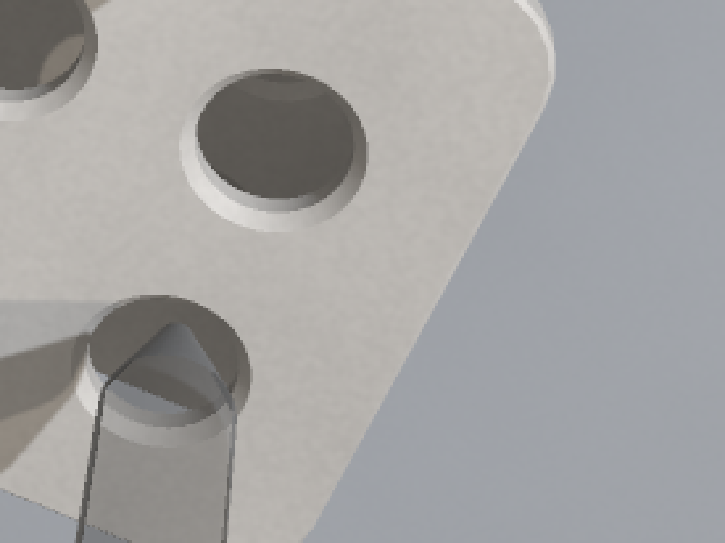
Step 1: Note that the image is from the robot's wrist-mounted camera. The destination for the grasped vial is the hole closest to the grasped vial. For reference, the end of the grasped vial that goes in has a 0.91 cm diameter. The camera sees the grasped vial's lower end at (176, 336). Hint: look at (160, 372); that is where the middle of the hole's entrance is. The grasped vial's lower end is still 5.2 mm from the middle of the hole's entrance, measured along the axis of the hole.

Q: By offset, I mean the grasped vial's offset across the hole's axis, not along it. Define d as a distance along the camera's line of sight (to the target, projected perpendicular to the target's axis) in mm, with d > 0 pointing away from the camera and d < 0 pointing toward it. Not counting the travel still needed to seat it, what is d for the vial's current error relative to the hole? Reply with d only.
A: -6.9
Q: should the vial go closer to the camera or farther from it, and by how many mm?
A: farther from the camera, 6.9 mm
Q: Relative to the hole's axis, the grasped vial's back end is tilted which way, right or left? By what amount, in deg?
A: 0°
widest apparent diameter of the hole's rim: 154 px
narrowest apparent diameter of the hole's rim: 128 px
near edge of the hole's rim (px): (169, 307)
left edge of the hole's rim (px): (84, 360)
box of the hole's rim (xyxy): [84, 306, 237, 436]
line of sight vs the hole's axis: 37°
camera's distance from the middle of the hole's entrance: 19.5 cm
